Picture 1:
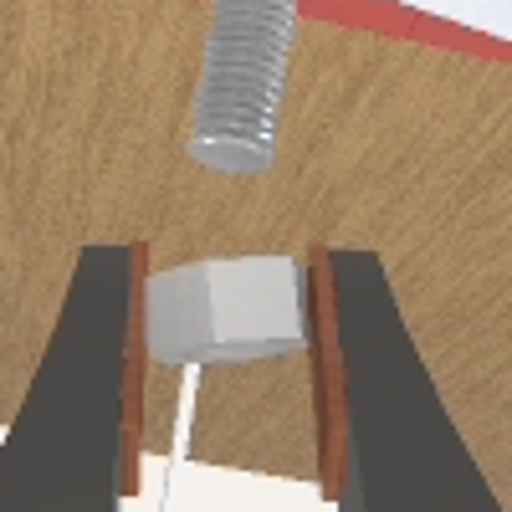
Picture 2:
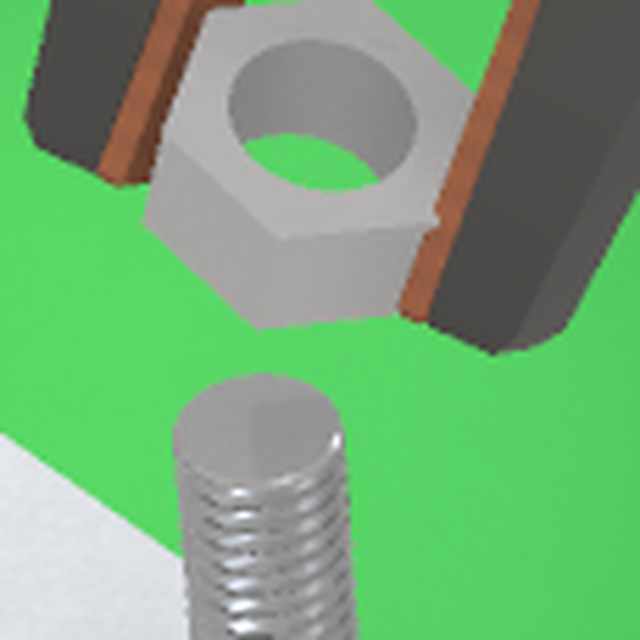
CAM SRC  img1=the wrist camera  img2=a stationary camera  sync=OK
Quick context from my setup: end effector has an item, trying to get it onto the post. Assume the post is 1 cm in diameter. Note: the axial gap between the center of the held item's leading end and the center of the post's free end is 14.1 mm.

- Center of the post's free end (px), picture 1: (227, 156)
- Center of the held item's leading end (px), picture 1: (223, 272)
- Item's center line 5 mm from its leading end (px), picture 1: (229, 318)
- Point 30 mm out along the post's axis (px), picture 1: (178, 419)
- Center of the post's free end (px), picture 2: (257, 427)
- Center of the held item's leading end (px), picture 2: (299, 209)
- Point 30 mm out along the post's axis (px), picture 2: (224, 10)
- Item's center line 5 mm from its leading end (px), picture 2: (312, 154)
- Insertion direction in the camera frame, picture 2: [0.07, 0.87, 0.49]
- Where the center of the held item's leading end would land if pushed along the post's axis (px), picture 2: (313, 401)
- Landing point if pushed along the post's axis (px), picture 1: (245, 149)
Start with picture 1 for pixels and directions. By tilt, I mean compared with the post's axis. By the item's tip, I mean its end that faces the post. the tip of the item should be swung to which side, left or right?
right
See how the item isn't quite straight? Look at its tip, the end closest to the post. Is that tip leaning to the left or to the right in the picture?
Left
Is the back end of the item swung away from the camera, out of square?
Yes
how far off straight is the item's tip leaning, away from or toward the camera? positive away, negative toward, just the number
-4.6°
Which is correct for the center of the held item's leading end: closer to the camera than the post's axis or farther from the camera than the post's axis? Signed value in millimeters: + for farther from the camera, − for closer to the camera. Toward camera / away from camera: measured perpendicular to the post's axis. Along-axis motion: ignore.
-3.3
